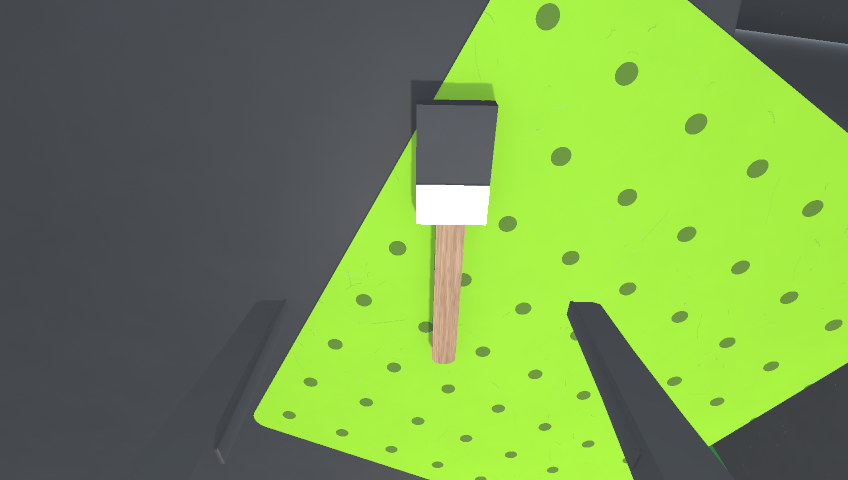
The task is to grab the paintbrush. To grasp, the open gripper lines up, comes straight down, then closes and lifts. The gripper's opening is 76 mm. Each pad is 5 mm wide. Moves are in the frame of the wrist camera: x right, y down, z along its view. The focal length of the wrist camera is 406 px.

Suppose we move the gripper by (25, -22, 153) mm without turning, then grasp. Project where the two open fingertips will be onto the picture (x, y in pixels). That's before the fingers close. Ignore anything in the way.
(405, 233) and (522, 233)

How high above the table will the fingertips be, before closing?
2 mm

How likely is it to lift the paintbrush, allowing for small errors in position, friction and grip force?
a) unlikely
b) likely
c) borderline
b

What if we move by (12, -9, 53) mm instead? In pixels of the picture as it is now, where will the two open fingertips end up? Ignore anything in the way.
(361, 263) and (550, 264)

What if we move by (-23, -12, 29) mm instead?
(249, 257) and (470, 258)

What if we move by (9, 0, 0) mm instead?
(320, 305) and (600, 307)

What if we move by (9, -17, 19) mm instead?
(337, 244) and (577, 245)

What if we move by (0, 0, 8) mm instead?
(297, 301) and (558, 302)

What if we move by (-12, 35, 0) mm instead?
(244, 432) and (524, 435)

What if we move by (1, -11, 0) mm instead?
(290, 265) and (570, 266)

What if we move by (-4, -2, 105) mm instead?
(347, 269) and (490, 269)
